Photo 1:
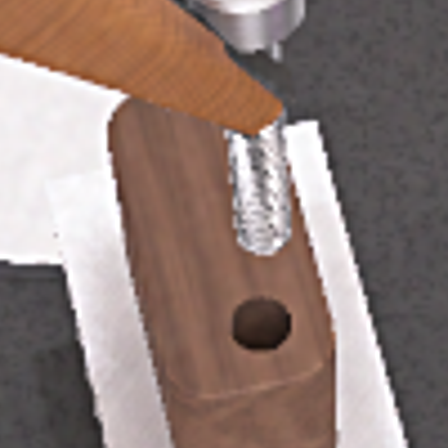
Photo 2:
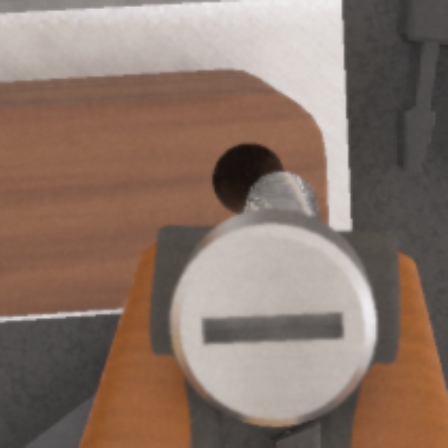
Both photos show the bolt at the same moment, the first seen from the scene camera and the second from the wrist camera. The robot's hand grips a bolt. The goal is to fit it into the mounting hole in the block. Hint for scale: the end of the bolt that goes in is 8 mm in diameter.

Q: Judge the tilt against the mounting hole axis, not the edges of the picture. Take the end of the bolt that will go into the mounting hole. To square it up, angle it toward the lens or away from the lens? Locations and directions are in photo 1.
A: Away from the lens
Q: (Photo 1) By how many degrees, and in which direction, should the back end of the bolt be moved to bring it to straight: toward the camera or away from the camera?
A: 10°, toward the camera
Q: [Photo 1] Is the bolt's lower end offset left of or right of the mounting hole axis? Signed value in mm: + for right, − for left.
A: 1.5
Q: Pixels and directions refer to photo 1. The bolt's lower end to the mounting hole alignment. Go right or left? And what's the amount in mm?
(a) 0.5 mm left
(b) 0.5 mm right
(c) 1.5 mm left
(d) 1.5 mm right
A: c
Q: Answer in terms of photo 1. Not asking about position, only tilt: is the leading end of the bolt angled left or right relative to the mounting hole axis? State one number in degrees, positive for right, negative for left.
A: 0
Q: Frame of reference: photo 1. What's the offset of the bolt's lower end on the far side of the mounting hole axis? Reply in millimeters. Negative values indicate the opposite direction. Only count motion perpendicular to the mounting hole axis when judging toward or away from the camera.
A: 0.2
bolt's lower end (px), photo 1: (264, 233)
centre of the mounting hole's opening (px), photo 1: (260, 324)
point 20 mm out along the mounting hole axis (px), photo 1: (255, 260)
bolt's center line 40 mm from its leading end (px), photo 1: (248, 35)
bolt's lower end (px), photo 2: (281, 206)
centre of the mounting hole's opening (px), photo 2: (248, 179)
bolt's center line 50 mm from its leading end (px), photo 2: (273, 318)
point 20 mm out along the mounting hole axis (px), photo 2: (272, 207)
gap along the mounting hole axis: 27.2 mm
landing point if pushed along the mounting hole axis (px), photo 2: (248, 167)
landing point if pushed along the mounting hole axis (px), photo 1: (270, 322)
